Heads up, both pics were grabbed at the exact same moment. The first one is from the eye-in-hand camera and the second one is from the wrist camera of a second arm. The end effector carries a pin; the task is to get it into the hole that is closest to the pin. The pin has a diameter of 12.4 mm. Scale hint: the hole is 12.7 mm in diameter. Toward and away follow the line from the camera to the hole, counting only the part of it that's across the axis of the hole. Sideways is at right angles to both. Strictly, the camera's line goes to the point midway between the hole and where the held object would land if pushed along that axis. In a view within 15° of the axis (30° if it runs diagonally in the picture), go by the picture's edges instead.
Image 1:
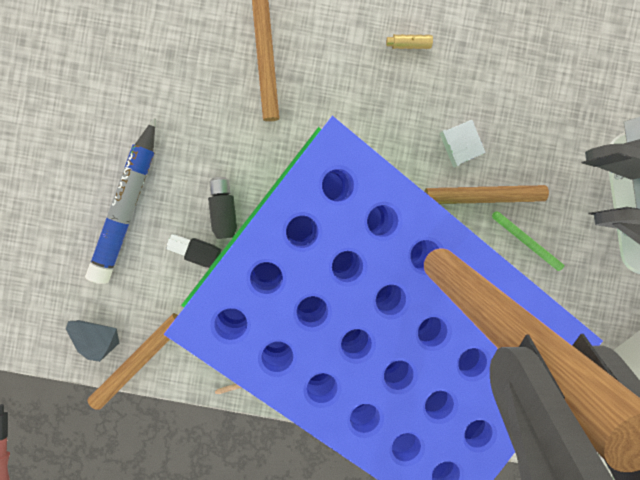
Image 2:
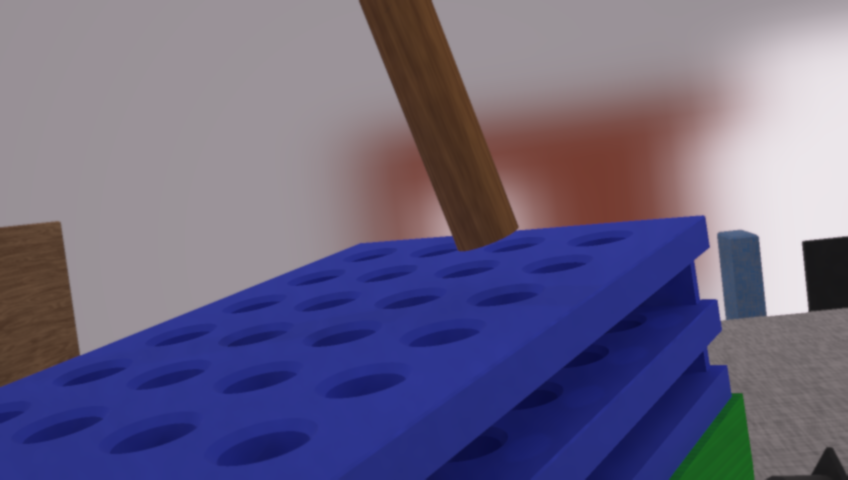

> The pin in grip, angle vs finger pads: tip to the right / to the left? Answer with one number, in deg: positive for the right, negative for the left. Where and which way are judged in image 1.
0
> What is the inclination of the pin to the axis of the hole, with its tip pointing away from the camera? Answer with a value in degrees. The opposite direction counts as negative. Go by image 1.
-4
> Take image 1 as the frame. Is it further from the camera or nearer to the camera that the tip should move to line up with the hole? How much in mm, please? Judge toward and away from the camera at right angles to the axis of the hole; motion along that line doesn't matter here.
1.2 mm nearer
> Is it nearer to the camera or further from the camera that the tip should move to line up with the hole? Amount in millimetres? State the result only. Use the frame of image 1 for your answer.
1.2 mm nearer
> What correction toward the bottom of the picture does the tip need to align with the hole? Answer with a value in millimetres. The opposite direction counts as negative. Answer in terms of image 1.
-1.1
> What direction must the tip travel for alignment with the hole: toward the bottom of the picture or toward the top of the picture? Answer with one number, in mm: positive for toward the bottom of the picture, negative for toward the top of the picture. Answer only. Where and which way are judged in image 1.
-1.1
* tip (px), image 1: (439, 264)
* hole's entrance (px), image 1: (426, 255)
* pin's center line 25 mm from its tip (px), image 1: (469, 291)
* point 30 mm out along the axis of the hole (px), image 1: (459, 268)
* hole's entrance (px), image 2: (505, 294)
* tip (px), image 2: (488, 238)
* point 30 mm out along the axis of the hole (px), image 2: (477, 140)
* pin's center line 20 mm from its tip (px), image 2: (449, 139)
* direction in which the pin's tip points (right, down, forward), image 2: [0.37, 0.91, 0.16]
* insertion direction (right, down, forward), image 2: [0.19, 0.97, 0.16]
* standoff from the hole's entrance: 11.6 mm
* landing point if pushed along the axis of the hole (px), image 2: (499, 296)
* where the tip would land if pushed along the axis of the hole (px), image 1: (428, 259)
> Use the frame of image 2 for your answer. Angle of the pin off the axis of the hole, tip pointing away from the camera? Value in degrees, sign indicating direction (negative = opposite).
1
